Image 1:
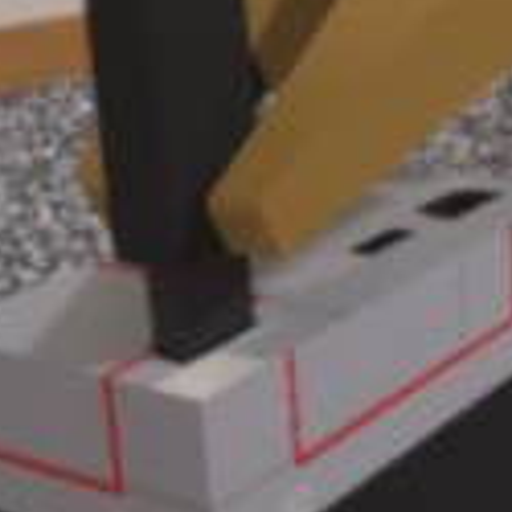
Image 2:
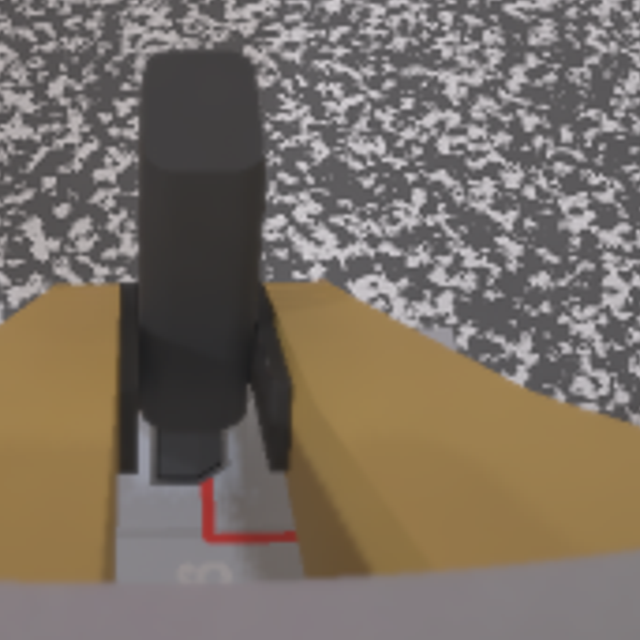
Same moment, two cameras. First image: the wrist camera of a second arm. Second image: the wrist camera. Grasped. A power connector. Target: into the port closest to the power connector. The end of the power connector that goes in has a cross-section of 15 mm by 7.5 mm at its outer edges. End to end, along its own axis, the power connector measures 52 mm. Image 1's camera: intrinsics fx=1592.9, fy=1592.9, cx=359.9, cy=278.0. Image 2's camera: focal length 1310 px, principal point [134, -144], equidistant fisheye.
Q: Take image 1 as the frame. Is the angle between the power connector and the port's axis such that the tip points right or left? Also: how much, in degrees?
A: 0 deg

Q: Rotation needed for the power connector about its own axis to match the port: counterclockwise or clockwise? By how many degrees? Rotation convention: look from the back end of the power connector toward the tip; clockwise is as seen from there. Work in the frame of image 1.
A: 0 deg

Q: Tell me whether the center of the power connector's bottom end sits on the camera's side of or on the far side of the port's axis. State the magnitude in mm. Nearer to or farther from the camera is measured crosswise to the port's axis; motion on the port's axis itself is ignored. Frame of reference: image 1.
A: Far side, 0.1 mm
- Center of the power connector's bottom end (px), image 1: [199, 335]
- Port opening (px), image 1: [198, 337]
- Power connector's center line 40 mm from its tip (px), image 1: [170, 44]
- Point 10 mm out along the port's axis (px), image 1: [192, 267]
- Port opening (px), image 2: [188, 430]
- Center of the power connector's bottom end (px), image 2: [188, 430]
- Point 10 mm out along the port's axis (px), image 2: [190, 380]
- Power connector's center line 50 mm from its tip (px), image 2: [200, 125]
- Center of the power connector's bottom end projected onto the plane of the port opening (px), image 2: [188, 431]
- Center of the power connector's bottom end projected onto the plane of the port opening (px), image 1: [199, 337]
